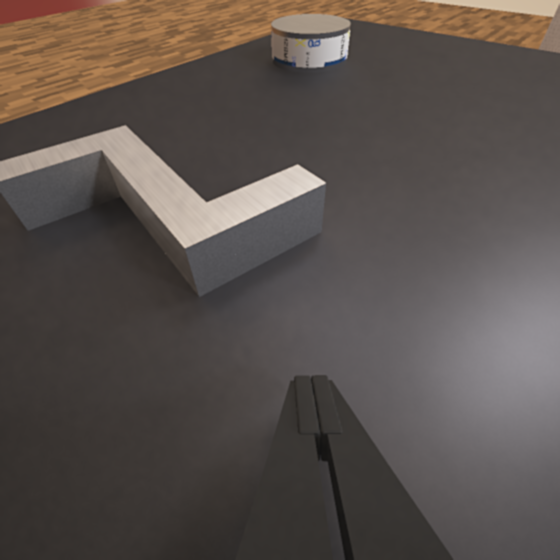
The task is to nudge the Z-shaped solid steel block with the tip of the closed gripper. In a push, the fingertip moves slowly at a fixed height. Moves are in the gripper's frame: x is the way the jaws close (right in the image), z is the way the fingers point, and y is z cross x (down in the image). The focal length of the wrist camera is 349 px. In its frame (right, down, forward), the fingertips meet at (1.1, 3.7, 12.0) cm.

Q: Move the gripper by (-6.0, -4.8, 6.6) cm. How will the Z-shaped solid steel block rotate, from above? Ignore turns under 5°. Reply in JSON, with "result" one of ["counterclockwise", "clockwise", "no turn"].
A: {"result": "no turn"}
